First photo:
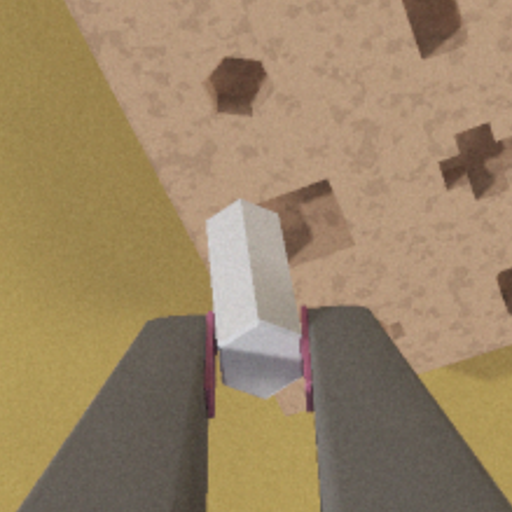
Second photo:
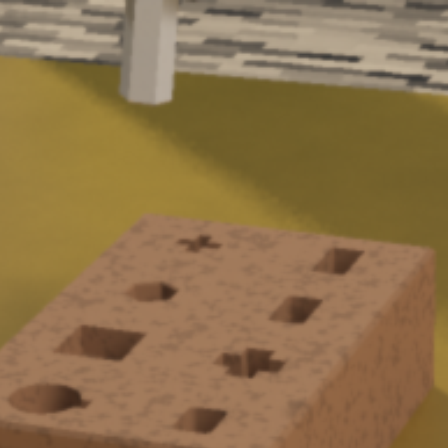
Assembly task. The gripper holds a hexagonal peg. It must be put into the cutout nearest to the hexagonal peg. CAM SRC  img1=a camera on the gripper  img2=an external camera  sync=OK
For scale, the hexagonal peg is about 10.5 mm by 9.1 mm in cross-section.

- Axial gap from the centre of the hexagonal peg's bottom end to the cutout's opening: 41.4 mm
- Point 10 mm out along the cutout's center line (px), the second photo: (149, 246)

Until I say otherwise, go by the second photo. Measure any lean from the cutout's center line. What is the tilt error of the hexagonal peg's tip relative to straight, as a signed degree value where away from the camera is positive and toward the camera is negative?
-2.4°

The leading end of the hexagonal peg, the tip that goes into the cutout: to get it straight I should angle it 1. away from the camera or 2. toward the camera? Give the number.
1
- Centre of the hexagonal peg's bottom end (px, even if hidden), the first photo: (243, 234)
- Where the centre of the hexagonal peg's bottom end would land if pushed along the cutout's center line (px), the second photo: (152, 290)
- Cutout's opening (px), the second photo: (151, 291)
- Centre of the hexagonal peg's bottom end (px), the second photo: (145, 98)
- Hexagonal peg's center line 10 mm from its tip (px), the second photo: (148, 49)
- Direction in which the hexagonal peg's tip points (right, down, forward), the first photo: [-0.08, -0.55, 0.83]

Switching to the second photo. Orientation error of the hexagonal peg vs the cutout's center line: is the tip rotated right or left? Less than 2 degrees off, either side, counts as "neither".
Left

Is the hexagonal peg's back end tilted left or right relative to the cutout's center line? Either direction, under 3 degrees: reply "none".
Right
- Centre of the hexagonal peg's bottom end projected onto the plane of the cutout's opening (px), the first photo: (237, 84)
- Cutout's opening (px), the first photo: (239, 88)
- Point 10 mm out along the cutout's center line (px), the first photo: (240, 119)

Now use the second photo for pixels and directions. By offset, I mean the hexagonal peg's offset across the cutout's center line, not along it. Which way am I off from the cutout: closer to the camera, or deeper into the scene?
Deeper into the scene.

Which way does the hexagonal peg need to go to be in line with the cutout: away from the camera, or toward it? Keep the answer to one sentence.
It needs to go toward the camera.

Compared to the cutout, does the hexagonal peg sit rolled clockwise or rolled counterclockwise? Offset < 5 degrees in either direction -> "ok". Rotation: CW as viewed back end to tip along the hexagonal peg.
Clockwise

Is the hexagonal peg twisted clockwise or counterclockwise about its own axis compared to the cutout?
Clockwise
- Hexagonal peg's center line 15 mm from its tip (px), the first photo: (252, 293)
